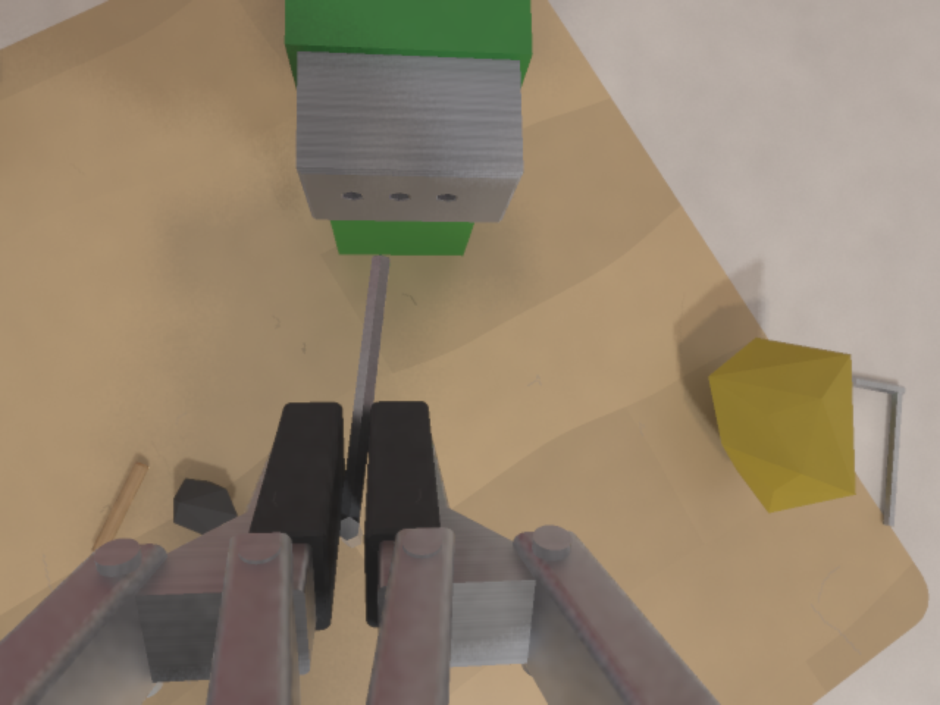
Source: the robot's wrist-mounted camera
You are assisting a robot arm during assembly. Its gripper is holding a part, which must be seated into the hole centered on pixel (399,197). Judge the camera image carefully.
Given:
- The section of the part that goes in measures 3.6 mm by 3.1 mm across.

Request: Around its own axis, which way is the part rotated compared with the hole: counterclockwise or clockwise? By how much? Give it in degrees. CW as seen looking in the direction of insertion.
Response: Can't tell exactly from this view: probably between 25° clockwise and 8° counterclockwise. I'd look again from closer, or from another side.
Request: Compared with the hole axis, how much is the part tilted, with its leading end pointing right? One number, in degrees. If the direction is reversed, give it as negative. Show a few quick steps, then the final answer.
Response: Leading end at (381, 258)
30 mm back along its center line: (361, 425)
If it were straight, that would be at (381, 430)
The difference has a component of 19.4 px left
At about 6.08 px/mm, that's 19.4 / 6.08 = 3.2 mm
Its tail end leans asin(3.2 / 30) = 6° that way, so its leading end points right
=> +6
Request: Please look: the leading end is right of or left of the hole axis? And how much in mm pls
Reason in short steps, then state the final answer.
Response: Leading end at (381, 258), hole at (399, 197)
Gap along the axis ≈ 11.5 mm
Pushed straight in, it lands at (381, 196)
Its miss has a component of 18.7 px left
Scale that way ≈ 5.63 px/mm
Offset = 18.7 / 5.63 = 3.3 mm
=> 3.3 mm left
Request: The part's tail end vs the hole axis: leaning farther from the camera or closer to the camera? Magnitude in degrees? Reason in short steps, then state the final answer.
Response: If it were straight, the part would be seen about 74° from end-on
It's seen about 64° from end-on
Its tail end leans 74 - 64 = 10° closer to the camera, so its leading end points farther from the camera
=> 10° closer
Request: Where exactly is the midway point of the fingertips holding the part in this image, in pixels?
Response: (357, 442)
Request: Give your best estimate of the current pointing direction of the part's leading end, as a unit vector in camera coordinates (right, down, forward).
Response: [0.07, -0.94, 0.33]
